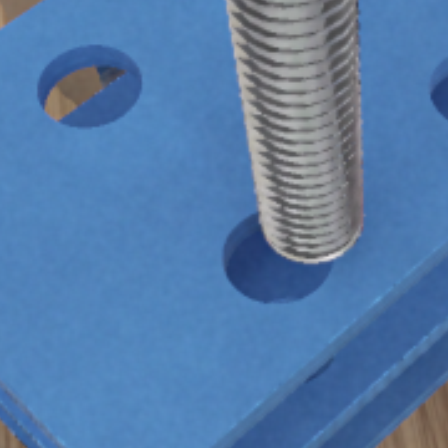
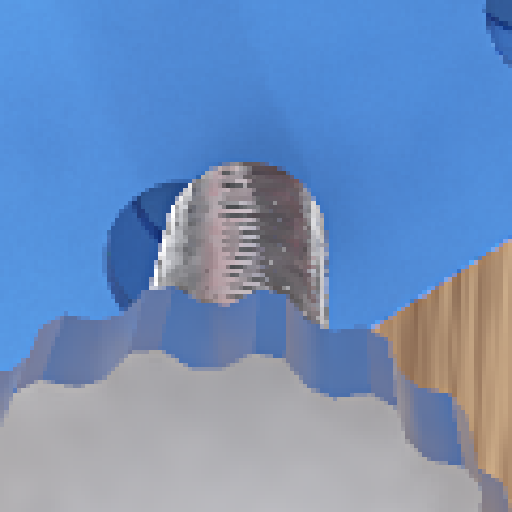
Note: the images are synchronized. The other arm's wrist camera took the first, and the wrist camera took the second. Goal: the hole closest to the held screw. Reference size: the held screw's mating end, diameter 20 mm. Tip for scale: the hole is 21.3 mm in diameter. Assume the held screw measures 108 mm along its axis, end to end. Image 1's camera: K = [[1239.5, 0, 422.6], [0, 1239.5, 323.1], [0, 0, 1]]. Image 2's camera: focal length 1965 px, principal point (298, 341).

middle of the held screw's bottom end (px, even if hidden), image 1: (312, 221)
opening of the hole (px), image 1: (278, 255)
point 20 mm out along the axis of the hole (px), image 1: (270, 197)
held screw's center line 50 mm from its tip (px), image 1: (297, 50)
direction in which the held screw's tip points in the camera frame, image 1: [-0.03, 0.46, 0.89]
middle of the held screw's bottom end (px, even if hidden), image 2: (246, 236)
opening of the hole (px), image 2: (188, 262)
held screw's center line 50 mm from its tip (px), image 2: (230, 378)
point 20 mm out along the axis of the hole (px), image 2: (178, 313)
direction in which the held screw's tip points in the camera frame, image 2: [0.01, -0.33, 0.94]
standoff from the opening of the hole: 3.0 mm
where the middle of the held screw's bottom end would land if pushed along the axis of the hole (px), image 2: (247, 229)
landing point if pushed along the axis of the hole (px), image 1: (312, 230)
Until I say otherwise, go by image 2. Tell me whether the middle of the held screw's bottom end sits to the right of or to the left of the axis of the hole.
right
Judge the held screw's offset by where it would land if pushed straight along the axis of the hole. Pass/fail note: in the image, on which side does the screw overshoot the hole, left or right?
Right
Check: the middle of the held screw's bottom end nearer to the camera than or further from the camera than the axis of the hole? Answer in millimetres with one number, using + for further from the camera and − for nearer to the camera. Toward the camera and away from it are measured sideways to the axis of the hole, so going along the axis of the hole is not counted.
-5.5
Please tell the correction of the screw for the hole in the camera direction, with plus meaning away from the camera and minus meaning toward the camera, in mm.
+5.5 mm
